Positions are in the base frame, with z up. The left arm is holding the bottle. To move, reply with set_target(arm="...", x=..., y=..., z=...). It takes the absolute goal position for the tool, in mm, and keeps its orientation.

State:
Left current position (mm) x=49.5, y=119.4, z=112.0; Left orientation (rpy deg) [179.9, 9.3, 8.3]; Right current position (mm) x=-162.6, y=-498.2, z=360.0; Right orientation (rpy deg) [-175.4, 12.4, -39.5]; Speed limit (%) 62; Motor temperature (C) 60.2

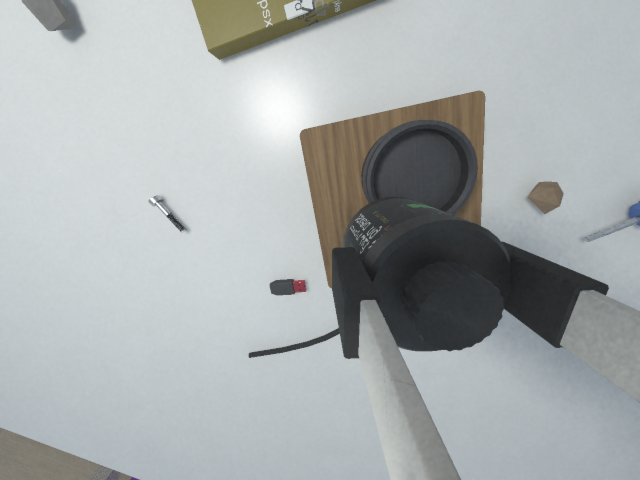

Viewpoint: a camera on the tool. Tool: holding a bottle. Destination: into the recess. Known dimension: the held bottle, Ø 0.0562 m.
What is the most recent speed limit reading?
62%
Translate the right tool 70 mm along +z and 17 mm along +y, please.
set_target(arm="right", x=-162.6, y=-481.2, z=430.0)
